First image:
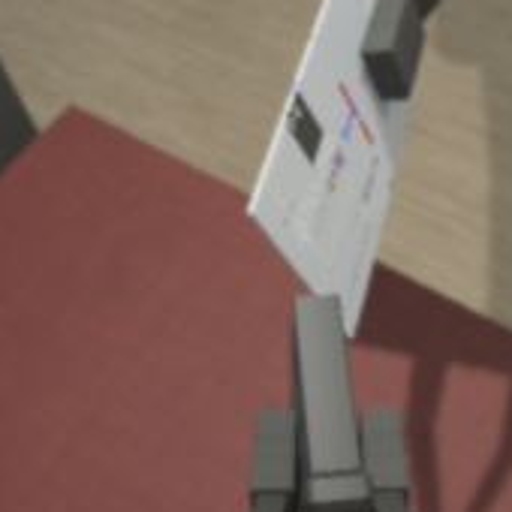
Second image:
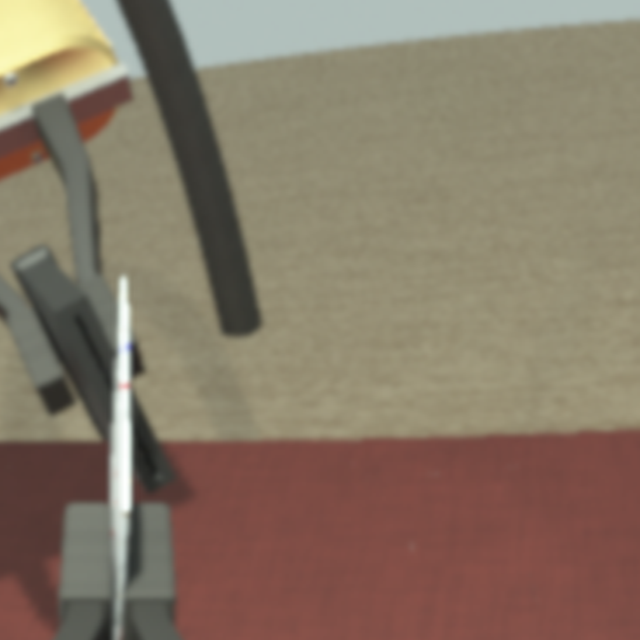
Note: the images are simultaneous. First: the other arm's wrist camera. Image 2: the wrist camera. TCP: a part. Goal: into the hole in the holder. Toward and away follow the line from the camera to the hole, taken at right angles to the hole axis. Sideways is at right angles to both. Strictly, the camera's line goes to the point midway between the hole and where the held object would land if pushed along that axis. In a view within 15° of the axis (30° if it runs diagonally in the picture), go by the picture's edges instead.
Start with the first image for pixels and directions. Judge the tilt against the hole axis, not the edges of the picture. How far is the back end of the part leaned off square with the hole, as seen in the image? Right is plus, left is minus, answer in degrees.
20°
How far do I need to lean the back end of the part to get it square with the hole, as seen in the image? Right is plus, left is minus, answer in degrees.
-20°
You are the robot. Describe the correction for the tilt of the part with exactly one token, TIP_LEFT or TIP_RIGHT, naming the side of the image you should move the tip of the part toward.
TIP_RIGHT
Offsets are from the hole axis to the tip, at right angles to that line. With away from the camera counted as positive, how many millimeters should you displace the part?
13.2 mm
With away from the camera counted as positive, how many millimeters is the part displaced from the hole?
-13.2 mm
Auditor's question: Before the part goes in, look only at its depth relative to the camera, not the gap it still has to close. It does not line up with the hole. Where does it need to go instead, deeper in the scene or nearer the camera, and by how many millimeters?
Deeper in the scene, 13.2 mm
